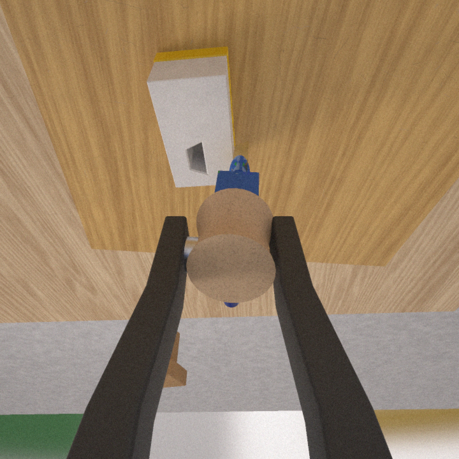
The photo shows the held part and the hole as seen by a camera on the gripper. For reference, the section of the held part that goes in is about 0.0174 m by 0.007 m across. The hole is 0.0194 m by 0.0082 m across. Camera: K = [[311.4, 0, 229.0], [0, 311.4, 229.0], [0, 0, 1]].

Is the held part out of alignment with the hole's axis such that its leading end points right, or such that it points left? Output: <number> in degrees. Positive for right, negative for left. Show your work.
Leading end at [241, 155]
50 mm back along its center line: [235, 224]
If it were straight, that would be at [244, 228]
The difference has a component of 9.8 px left
At about 2.5 px/mm, that's 9.8 / 2.5 = 3.9 mm
Its back end leans asin(3.9 / 50) = 4° that way, so its leading end points right
Answer: 4
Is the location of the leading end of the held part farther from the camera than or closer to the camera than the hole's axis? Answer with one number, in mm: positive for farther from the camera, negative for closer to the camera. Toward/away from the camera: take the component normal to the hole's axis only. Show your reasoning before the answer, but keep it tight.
Leading end at [241, 155], hole at [196, 159]
Gap along the axis ≈ 0.6 mm
Pushed straight in, it lands at [241, 154]
Its miss has a component of 7.4 px closer to the camera
Scale that way ≈ 1.63 px/mm
Offset = 7.4 / 1.63 = 4.5 mm
Answer: -4.5
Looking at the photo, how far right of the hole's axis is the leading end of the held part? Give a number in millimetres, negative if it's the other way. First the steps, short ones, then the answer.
Leading end at [241, 155], hole at [196, 159]
Gap along the axis ≈ 0.6 mm
Pushed straight in, it lands at [241, 154]
Its miss has a component of 44.5 px right
Scale that way ≈ 1.95 px/mm
Offset = 44.5 / 1.95 = 22.8 mm
Answer: 22.8
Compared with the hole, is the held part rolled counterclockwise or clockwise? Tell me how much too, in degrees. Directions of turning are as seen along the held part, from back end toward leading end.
clockwise, 5°
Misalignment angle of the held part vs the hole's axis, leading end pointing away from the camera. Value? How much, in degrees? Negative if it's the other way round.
2
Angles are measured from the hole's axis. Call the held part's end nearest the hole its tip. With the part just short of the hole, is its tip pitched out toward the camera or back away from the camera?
Back away from the camera
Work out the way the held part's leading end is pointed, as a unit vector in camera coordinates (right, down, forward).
[0.08, -0.72, 0.69]
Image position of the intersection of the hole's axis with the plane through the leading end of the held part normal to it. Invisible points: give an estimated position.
[196, 160]
